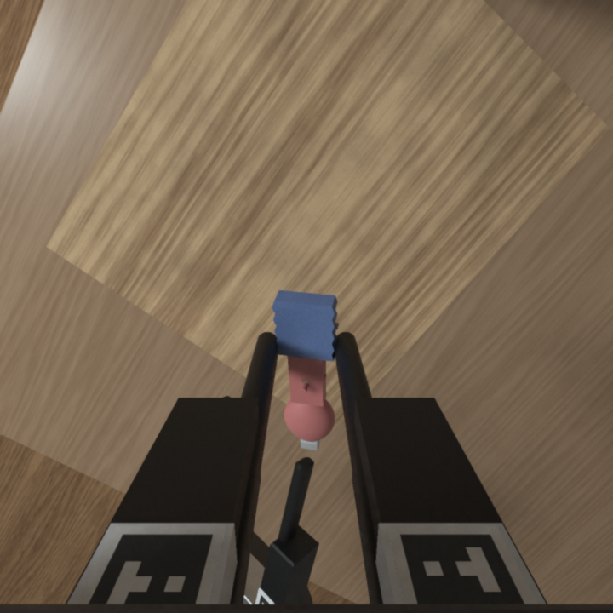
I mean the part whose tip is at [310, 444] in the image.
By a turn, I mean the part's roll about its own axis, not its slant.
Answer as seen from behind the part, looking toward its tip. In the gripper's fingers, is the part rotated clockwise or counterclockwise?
Clockwise

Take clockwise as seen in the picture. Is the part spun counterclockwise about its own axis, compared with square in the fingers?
No
